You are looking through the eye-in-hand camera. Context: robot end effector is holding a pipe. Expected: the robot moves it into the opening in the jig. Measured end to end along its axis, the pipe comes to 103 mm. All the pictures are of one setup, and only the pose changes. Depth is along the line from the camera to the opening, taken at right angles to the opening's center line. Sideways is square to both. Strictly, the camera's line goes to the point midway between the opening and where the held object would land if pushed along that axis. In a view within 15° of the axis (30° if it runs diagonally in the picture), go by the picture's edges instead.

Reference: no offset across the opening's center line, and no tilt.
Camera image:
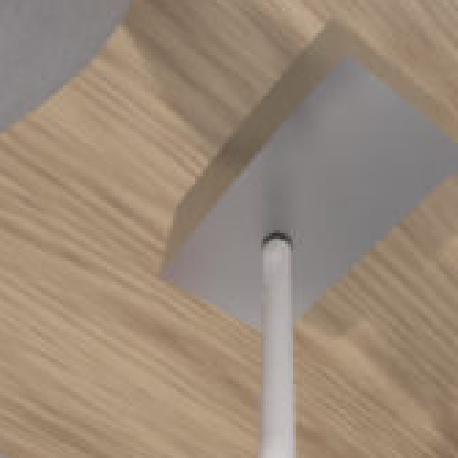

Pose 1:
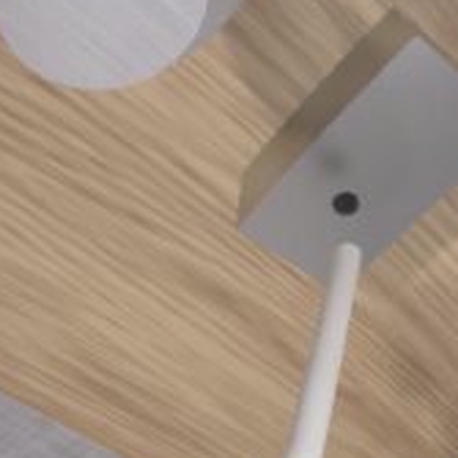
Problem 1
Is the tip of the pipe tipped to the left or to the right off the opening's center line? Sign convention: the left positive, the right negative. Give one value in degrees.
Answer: -11
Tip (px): [348, 254]
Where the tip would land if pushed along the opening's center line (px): [340, 203]

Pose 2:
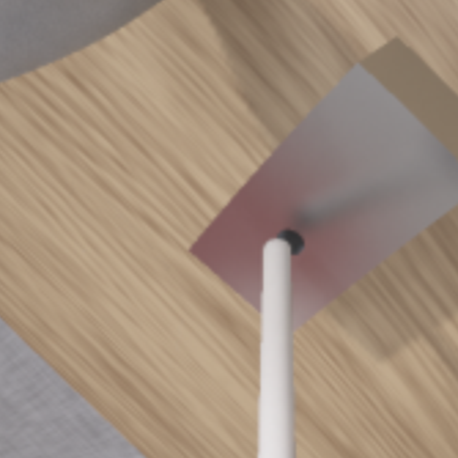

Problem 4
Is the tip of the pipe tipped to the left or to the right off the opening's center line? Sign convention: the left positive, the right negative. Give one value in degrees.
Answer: 20

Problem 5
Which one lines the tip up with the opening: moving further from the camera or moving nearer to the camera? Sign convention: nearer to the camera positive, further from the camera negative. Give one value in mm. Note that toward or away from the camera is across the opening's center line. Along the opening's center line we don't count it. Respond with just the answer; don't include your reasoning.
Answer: -2.0
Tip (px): [277, 250]
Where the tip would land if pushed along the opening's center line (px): [289, 234]

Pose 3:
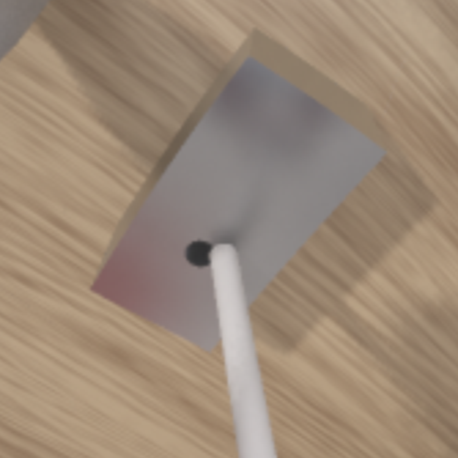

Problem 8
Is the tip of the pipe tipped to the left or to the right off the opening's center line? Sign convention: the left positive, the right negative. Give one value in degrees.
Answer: 9

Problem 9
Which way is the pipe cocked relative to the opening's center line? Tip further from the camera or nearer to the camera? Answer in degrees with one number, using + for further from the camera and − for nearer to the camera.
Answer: -1

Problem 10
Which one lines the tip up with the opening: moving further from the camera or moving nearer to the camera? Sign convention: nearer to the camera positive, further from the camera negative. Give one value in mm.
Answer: -2.0
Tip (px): [223, 254]
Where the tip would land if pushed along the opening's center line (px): [223, 250]

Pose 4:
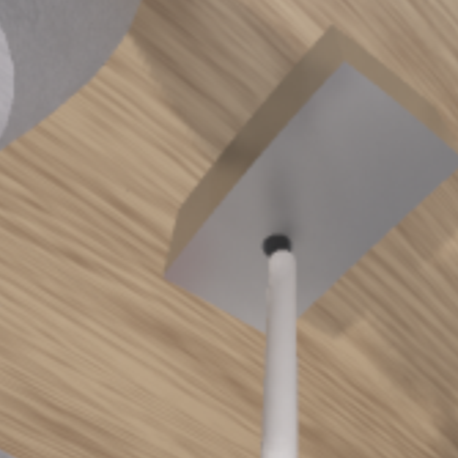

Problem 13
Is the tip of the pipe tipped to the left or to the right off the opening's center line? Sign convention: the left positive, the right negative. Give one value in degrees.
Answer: -1

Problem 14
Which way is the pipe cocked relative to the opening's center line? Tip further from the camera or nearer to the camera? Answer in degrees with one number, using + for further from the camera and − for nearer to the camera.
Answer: 2

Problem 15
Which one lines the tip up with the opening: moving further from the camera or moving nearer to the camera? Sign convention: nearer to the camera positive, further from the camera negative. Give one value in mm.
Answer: 0.7
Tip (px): [282, 261]
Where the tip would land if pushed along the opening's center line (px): [282, 248]

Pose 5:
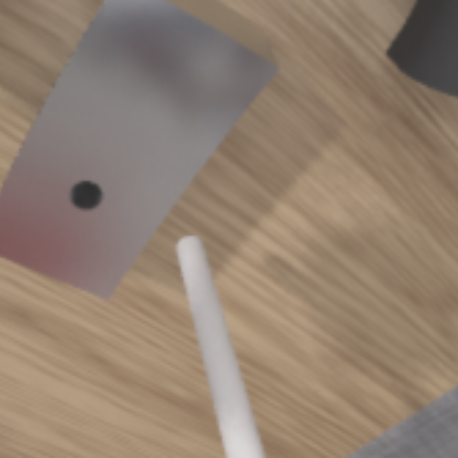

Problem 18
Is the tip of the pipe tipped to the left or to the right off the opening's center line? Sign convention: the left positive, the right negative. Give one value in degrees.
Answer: 7

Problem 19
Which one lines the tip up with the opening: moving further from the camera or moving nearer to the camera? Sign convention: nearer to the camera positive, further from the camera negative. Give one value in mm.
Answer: 11.9
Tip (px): [189, 247]
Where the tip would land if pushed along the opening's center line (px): [189, 242]

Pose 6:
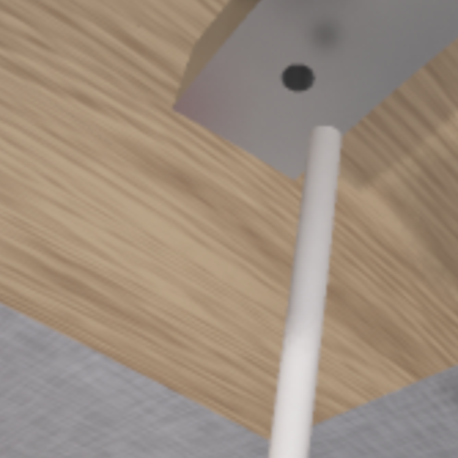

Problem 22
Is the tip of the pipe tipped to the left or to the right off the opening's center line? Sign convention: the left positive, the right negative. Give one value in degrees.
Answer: -4

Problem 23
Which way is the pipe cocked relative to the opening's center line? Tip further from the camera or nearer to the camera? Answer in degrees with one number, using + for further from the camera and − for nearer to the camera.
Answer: -15
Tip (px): [325, 135]
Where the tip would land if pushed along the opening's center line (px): [325, 79]

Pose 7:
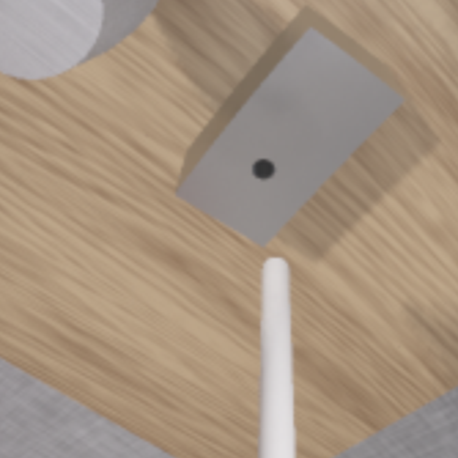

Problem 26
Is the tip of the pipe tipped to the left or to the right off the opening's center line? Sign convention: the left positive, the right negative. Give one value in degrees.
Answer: 0

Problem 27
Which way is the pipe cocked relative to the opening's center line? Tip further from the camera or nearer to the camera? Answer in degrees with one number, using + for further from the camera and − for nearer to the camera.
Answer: 4

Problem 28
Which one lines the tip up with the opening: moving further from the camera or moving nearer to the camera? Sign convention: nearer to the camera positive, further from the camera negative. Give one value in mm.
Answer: -3.4
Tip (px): [275, 268]
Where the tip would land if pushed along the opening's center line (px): [275, 161]
